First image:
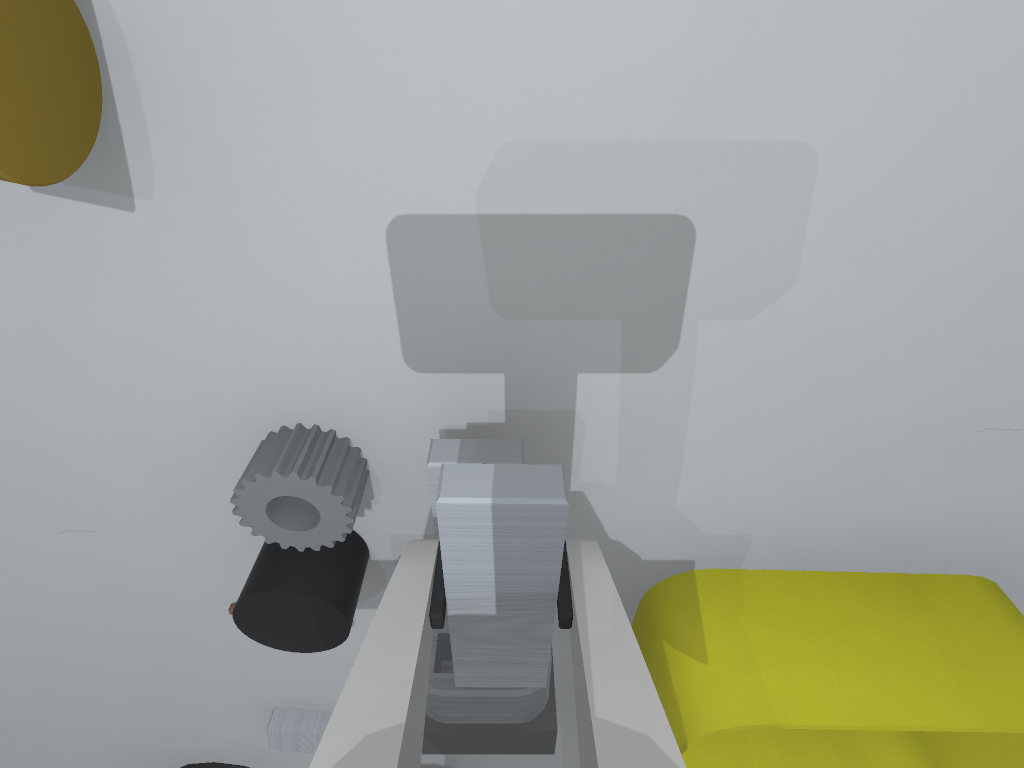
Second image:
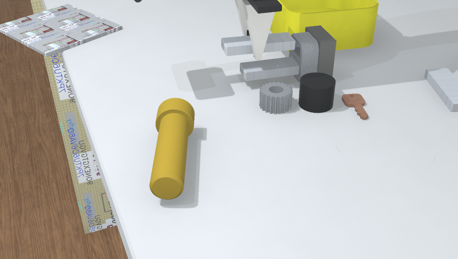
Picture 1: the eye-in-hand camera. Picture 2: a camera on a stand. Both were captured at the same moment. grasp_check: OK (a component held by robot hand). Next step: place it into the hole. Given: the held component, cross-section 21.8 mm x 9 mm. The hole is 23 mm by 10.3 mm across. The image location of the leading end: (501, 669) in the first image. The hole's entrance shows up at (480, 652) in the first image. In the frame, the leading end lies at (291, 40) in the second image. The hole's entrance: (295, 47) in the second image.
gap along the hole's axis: 0.23 cm
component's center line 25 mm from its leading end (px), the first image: (501, 615)
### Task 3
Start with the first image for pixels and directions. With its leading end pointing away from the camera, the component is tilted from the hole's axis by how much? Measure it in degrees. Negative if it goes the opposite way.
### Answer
1
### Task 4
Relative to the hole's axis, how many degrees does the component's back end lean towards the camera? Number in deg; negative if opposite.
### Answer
1
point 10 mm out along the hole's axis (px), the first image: (479, 631)
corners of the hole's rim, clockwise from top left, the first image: (438, 633), (524, 633), (525, 672), (433, 672)
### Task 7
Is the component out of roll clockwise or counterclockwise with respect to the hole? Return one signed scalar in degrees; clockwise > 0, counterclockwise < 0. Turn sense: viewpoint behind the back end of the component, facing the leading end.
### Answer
0
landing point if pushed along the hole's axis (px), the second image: (294, 40)
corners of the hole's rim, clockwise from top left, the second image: (292, 38), (300, 47), (299, 57), (291, 47)
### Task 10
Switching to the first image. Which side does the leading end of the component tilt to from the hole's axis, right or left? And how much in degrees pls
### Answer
1° left
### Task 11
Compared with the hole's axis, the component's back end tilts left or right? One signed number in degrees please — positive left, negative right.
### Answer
-1
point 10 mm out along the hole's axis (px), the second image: (286, 49)
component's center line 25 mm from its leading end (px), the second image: (267, 43)
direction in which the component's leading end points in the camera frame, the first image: [-0.01, 0.80, 0.60]
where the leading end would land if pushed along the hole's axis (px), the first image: (501, 673)
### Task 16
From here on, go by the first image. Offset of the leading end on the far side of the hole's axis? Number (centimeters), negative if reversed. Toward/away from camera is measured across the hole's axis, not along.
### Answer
-0.57
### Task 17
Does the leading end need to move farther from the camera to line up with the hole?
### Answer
yes
